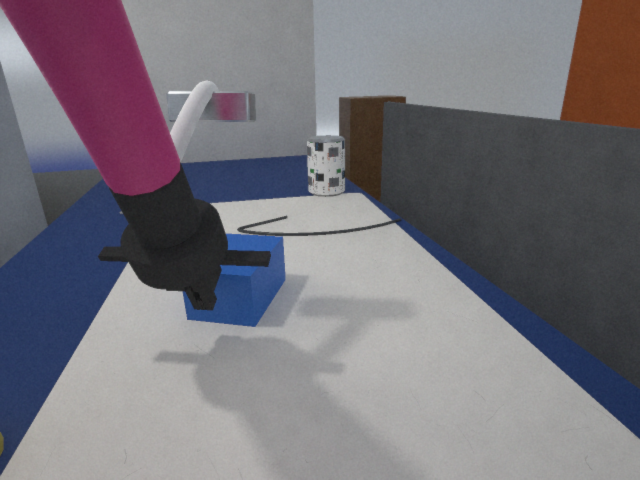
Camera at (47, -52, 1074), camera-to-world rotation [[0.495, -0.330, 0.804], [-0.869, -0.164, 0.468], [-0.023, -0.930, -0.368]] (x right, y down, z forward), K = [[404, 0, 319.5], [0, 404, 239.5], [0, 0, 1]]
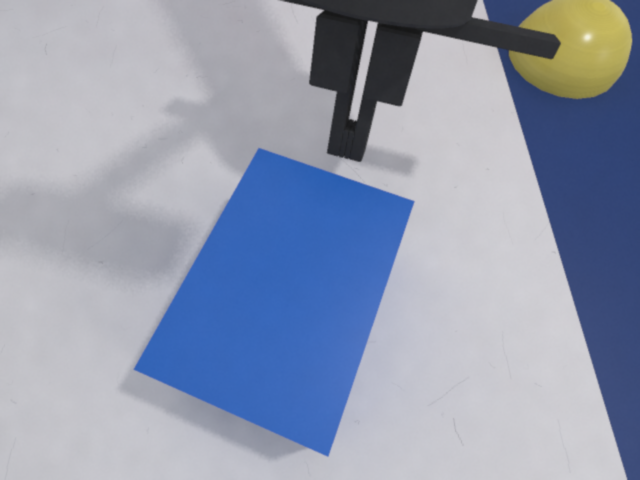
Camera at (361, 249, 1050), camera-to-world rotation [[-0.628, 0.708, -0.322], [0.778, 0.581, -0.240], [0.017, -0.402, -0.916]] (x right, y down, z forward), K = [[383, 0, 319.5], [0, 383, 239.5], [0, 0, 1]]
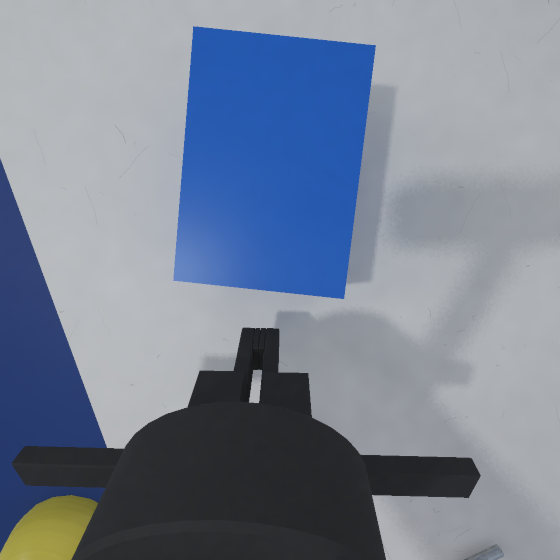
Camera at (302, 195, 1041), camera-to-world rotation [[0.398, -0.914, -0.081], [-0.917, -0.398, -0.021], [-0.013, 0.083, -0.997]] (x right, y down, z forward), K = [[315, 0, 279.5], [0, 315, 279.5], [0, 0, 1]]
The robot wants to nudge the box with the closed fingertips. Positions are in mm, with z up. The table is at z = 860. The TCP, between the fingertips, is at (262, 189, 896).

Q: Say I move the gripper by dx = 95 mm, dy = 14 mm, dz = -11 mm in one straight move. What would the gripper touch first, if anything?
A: The box

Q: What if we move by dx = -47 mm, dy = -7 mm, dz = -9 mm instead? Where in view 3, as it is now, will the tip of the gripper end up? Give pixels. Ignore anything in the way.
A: (237, 421)

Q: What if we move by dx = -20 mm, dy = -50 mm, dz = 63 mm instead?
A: (380, 533)
